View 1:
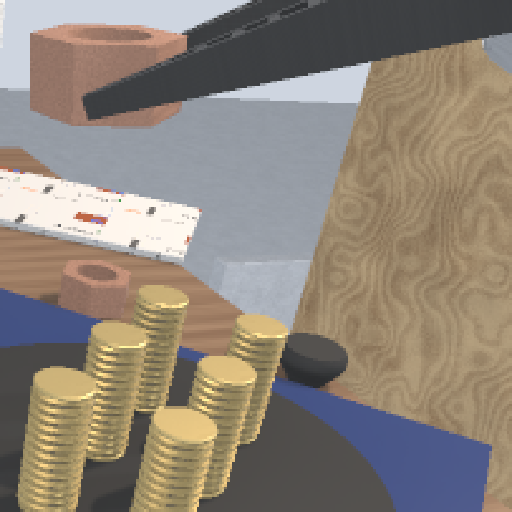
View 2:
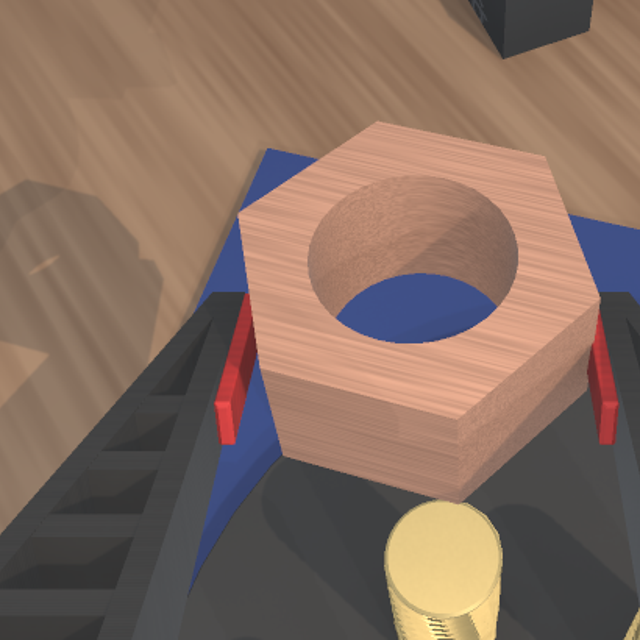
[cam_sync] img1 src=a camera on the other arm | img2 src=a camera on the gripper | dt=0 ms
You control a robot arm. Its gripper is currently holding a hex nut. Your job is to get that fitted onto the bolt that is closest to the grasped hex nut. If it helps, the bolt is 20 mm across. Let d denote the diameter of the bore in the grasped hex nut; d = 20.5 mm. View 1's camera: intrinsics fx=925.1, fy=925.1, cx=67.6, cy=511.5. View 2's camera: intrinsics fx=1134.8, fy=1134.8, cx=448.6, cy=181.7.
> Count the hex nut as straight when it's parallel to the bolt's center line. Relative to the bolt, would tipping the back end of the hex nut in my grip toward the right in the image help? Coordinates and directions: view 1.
Yes

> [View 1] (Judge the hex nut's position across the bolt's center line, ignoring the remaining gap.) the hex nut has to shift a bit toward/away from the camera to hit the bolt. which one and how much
away, 2 mm
